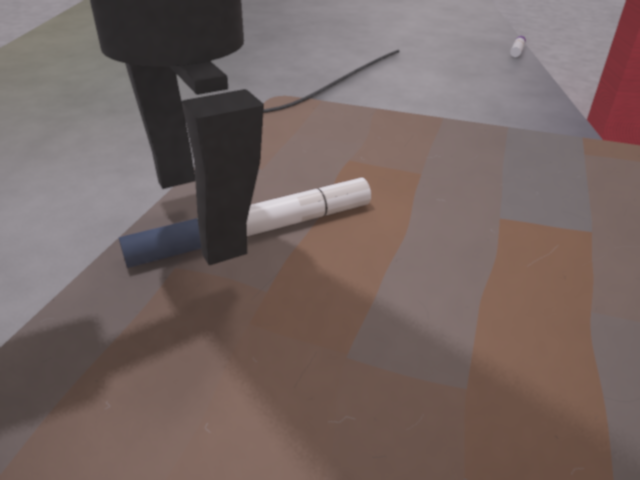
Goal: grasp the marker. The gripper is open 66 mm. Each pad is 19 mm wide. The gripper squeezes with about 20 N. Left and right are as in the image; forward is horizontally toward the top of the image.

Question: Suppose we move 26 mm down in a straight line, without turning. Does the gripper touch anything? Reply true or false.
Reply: true
